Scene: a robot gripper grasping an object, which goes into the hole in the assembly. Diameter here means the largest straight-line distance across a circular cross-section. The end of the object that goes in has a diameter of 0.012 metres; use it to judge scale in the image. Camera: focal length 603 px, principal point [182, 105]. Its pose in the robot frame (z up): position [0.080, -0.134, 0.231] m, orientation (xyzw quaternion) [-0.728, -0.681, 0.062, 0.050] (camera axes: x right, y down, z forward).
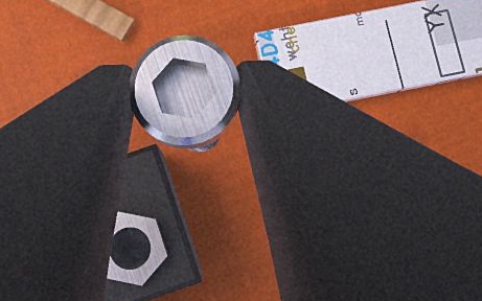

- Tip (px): [199, 129]
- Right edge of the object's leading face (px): [221, 129]
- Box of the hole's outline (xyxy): [109, 227, 150, 269]
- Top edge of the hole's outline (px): [130, 227]
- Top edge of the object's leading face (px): [199, 108]
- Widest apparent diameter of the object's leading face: 44 px
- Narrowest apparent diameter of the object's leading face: 44 px
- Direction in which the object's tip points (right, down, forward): [0.07, 0.16, 0.99]
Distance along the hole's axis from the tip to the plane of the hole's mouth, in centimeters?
Can't tell exactly from nearly end-on: about 1 to 2.9 cm. A look from the side would settle it.
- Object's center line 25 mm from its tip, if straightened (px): [199, 116]
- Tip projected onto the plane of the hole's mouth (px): [198, 139]
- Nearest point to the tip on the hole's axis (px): [118, 256]
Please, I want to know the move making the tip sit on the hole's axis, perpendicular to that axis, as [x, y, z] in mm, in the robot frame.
[30.6, -22.5, 0.0]
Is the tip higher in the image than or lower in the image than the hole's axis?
Higher
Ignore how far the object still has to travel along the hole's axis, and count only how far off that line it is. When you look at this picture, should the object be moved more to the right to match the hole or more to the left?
left
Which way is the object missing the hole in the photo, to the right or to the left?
It's missing it to the right.
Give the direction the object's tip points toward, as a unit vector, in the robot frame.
[0.00, 0.05, -1.00]
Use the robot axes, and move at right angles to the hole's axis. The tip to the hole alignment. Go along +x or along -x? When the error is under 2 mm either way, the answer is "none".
+x
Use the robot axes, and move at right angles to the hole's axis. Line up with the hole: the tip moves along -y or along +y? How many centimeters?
2.2 cm -y
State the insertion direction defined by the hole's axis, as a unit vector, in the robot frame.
[0.00, 0.00, -1.00]
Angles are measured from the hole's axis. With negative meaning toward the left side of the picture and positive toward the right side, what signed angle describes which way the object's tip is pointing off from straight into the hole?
+3°
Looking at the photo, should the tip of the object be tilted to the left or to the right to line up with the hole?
To the left.
